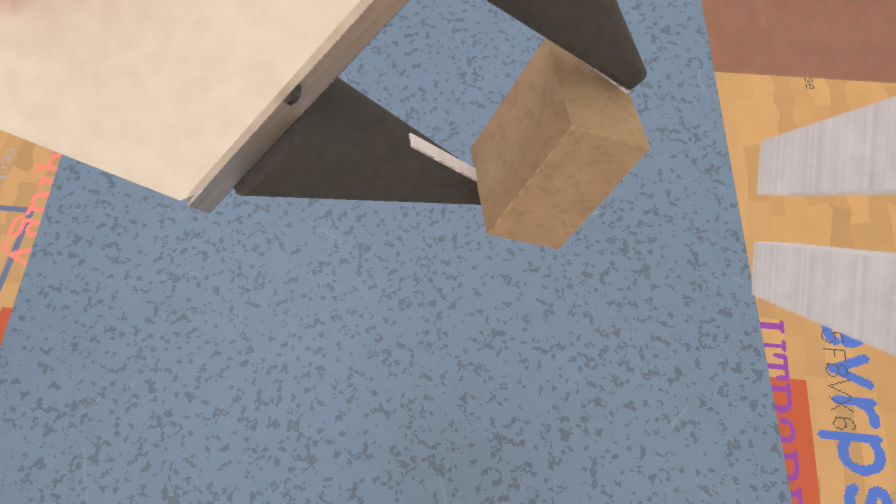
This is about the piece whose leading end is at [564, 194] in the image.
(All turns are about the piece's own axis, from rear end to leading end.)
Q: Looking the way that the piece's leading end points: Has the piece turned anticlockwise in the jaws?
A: No

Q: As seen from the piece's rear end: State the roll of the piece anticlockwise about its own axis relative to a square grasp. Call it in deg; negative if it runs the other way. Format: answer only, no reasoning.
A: -16.1
